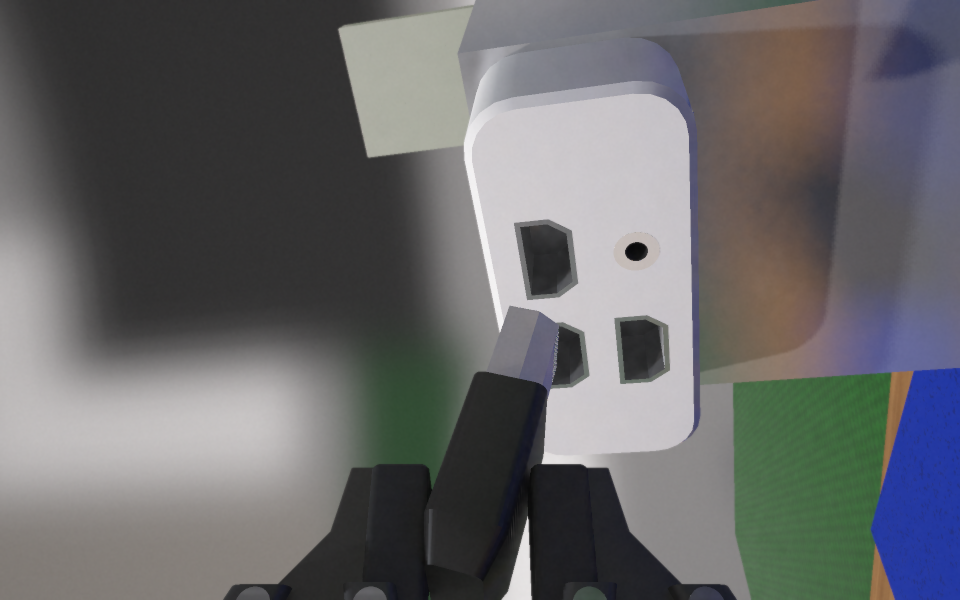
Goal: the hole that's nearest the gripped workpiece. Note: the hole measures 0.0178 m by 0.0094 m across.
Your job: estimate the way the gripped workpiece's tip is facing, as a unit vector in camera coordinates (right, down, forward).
[0.27, -0.71, 0.65]
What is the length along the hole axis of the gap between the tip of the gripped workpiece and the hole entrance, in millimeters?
31.5
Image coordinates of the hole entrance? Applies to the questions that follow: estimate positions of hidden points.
[547, 260]
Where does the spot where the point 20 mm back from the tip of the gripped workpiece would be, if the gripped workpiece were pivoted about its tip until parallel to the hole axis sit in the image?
[529, 421]
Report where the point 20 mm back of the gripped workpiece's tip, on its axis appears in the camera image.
[505, 433]
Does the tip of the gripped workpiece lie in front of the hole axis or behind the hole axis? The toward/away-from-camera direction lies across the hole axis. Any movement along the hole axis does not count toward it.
In front
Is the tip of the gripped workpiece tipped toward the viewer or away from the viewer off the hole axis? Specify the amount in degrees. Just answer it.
10 deg toward
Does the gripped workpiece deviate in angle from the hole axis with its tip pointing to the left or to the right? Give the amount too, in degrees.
11 deg right
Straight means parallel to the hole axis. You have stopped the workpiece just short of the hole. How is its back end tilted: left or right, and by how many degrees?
Left, 11°
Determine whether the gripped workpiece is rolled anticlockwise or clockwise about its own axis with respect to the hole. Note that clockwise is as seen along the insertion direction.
Clockwise
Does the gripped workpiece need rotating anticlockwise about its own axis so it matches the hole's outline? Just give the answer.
Yes
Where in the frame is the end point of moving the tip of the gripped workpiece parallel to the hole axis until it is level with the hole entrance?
[538, 247]
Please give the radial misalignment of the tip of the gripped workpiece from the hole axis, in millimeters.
3.7
